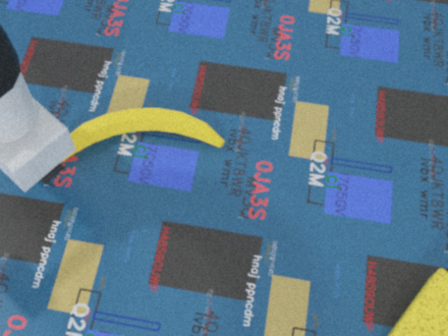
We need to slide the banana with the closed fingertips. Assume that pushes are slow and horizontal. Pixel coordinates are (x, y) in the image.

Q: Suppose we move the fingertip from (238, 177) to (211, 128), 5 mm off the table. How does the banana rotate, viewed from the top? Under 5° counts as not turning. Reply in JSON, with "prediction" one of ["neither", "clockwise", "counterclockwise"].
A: {"prediction": "counterclockwise"}
